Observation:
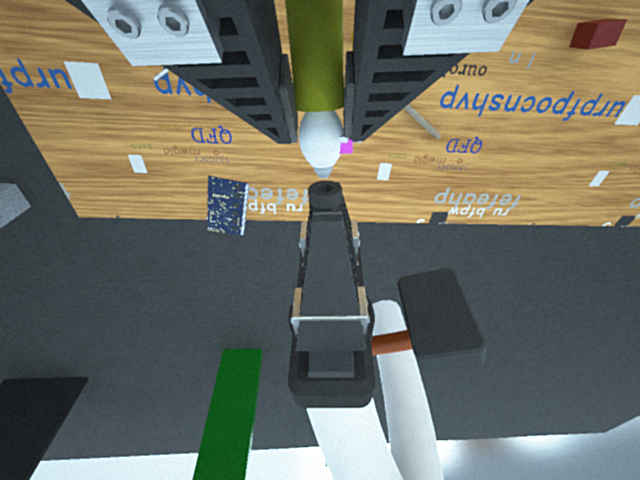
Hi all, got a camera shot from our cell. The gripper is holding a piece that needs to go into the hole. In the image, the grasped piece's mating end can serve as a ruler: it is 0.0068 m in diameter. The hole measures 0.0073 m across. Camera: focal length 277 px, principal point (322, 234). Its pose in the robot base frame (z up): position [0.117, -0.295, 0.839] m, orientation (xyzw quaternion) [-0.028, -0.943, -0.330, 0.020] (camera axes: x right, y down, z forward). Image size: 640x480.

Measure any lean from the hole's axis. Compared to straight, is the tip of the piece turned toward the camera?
Yes
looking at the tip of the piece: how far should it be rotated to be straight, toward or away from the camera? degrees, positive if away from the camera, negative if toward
+5°
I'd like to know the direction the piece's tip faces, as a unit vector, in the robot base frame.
[-0.01, 0.99, 0.11]
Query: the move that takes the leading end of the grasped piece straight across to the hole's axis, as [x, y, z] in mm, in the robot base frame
[-0.8, 0.2, -11.4]
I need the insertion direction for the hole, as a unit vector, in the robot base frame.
[0.00, 1.00, 0.02]
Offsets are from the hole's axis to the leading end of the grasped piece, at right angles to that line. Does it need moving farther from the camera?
Yes.
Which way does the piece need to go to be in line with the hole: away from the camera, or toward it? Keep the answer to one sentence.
It needs to go away from the camera.
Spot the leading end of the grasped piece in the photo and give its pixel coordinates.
(323, 177)
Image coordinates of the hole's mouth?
(324, 187)
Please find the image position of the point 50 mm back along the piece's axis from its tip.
(314, 2)
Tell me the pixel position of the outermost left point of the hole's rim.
(316, 188)
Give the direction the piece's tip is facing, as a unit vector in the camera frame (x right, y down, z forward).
[0.05, 0.84, 0.54]
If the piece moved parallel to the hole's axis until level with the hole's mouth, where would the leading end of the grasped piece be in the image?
(324, 201)
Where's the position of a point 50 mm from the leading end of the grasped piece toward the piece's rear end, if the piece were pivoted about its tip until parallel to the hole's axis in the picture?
(316, 0)
